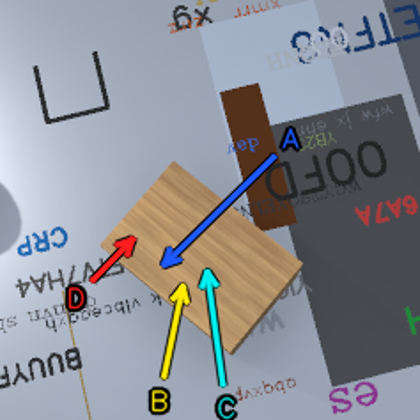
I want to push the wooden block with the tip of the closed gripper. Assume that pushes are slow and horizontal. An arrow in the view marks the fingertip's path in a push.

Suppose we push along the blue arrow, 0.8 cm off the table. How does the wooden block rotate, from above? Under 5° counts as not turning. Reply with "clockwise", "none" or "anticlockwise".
anticlockwise
